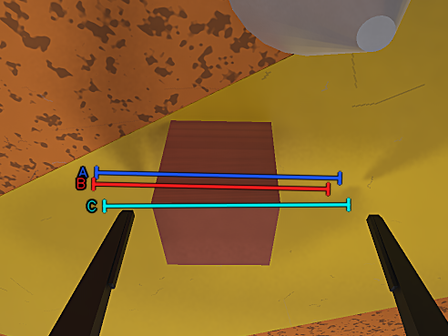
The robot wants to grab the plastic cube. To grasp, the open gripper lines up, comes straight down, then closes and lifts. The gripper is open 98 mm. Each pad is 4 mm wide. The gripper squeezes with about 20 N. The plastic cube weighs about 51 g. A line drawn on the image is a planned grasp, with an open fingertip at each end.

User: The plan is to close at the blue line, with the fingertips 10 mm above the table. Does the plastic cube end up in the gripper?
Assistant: Yes
